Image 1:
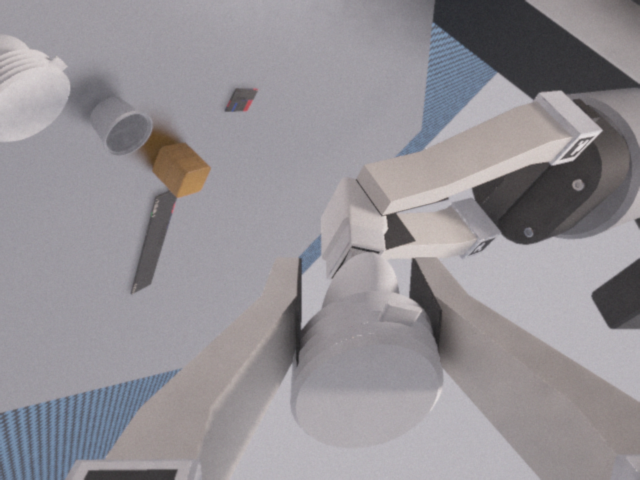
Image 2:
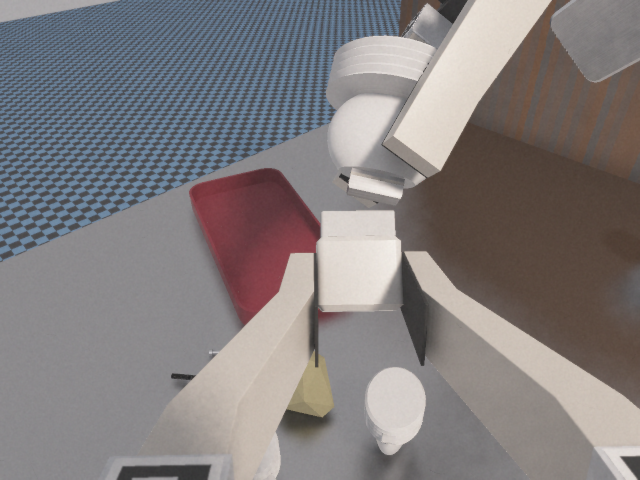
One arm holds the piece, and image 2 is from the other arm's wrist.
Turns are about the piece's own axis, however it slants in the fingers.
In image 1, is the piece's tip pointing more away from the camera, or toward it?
away
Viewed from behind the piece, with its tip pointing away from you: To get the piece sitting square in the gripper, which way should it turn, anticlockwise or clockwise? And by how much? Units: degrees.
anticlockwise, 17 degrees
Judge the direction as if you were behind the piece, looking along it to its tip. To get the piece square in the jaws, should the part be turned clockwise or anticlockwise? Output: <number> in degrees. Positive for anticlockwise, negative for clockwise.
17
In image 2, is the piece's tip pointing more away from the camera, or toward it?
toward
